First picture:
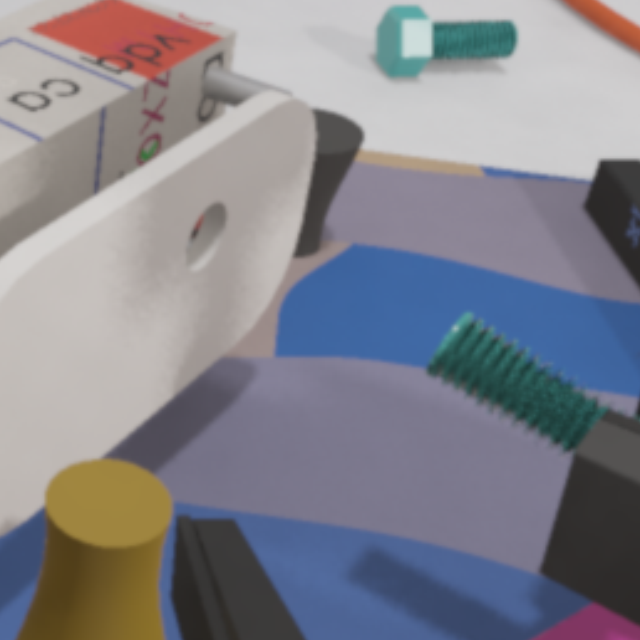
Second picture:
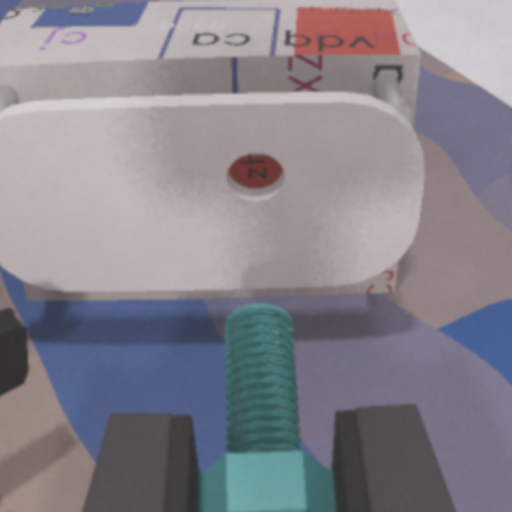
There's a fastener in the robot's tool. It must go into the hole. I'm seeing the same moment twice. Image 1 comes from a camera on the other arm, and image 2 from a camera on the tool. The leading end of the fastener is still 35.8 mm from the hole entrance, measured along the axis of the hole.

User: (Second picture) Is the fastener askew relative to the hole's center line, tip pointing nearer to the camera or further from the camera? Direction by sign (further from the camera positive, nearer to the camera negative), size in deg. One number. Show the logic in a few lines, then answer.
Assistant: Tip at (258, 321)
20 mm back along its center line: (263, 448)
If it were straight, that would be at (262, 432)
The difference has a component of 18.2 px further from the camera
At about 4.53 px/mm, that's 18.2 / 4.53 = 4.0 mm
Its back end leans asin(4.0 / 20) = 12° that way, so its tip points nearer to the camera
So: -12
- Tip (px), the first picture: (446, 342)
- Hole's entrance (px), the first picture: (206, 236)
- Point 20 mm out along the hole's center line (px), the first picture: (335, 290)
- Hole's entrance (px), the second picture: (255, 177)
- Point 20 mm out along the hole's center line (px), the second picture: (257, 248)
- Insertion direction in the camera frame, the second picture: [-0.06, -0.58, 0.81]
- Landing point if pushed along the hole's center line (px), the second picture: (254, 180)
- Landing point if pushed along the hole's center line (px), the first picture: (205, 241)

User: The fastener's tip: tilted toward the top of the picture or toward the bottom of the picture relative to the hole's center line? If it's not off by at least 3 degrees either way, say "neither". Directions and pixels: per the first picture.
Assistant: Up

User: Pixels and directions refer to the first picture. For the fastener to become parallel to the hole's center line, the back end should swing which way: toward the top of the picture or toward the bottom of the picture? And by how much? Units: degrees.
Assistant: Up, 9 degrees

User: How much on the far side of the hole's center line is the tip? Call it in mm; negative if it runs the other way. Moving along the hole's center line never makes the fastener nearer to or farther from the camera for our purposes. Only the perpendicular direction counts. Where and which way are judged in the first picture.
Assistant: 0.2

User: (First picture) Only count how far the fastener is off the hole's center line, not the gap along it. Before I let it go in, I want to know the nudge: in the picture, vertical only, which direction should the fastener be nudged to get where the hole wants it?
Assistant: Up

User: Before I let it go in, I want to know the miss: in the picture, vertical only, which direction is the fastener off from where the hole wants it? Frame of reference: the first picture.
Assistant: Down
